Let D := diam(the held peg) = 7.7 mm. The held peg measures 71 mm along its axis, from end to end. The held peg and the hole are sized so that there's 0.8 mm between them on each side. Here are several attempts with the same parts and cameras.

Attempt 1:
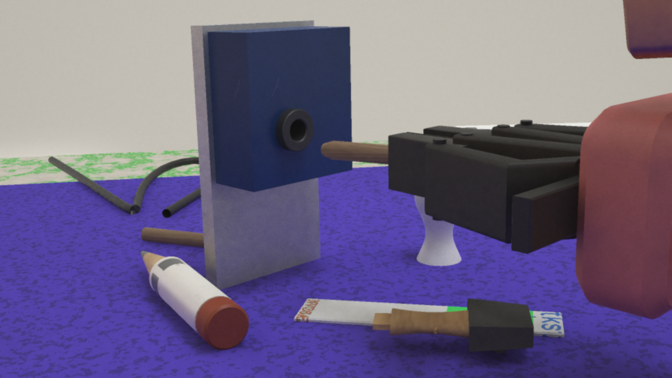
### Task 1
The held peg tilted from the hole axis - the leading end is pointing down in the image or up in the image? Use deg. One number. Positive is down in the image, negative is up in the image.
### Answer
3
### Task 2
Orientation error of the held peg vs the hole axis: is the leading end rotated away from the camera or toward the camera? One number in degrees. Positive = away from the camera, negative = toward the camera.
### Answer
-5
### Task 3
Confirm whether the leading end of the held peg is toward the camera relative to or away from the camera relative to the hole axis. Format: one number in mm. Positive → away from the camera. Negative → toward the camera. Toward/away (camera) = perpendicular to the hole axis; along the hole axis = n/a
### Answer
-2
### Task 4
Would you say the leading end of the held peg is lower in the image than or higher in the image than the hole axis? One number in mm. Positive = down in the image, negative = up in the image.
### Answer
6
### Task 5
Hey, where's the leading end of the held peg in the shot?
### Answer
x=324, y=149

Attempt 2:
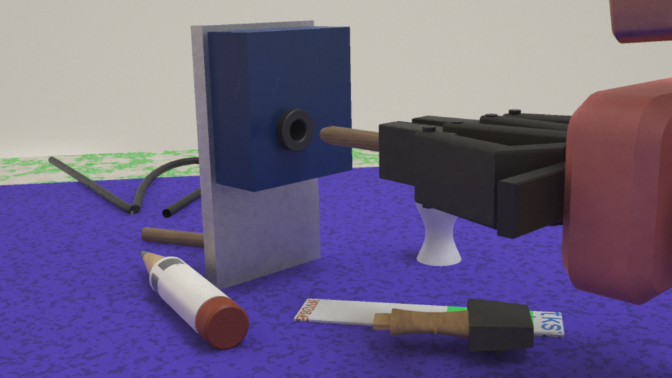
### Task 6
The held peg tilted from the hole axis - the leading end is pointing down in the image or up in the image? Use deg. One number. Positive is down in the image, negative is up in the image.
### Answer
0
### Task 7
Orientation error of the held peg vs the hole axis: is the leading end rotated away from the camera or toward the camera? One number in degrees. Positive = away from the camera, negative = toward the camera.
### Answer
0
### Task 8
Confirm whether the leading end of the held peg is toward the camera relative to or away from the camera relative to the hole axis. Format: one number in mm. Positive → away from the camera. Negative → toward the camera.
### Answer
0
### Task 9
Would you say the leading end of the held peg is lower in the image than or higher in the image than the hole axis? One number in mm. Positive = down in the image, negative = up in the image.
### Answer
0
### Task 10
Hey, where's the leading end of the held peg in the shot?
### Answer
x=324, y=134

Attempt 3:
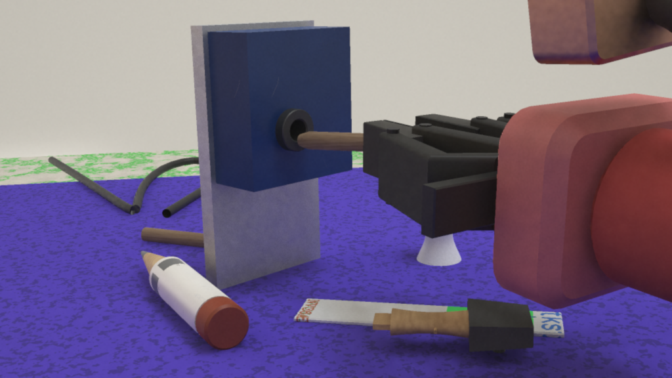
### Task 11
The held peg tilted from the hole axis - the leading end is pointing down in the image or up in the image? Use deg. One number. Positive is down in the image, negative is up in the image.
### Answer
5
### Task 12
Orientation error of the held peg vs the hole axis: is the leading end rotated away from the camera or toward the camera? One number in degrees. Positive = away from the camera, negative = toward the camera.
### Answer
-12
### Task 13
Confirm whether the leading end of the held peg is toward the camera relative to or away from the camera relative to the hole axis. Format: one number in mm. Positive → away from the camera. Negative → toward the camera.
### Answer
1
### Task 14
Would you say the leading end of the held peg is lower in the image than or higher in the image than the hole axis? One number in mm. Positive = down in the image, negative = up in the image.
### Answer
4
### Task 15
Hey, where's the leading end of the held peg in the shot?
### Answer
x=300, y=140

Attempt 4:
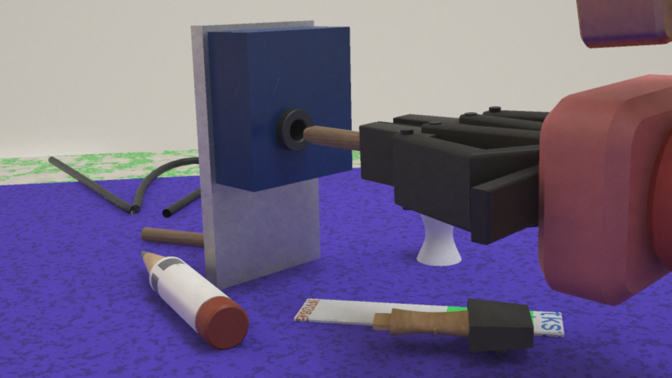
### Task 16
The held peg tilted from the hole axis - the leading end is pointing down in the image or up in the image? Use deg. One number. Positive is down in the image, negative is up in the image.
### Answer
0
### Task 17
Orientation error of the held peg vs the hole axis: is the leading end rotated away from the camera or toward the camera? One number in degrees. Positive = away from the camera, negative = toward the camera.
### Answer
0
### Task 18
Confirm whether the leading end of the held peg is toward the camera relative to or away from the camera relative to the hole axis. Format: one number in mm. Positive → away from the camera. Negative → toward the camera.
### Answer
-4
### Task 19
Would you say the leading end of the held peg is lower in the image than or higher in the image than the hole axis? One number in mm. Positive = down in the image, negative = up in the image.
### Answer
1
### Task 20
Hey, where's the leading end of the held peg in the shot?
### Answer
x=307, y=133
